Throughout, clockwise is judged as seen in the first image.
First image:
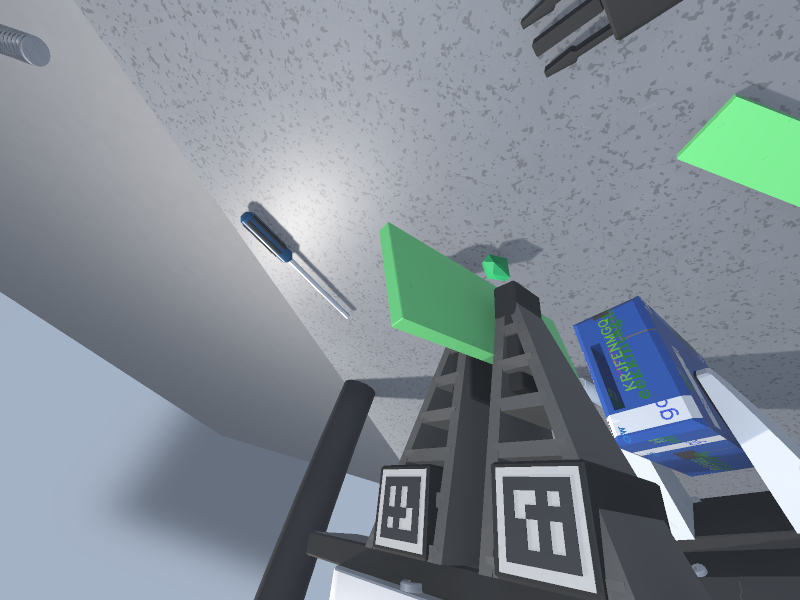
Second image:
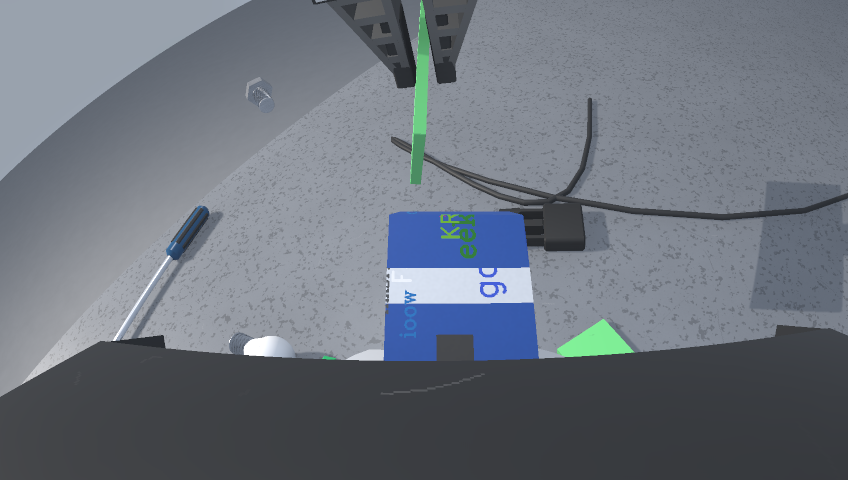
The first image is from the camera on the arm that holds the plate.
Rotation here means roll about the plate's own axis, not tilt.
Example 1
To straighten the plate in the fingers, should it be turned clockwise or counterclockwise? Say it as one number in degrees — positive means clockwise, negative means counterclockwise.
12
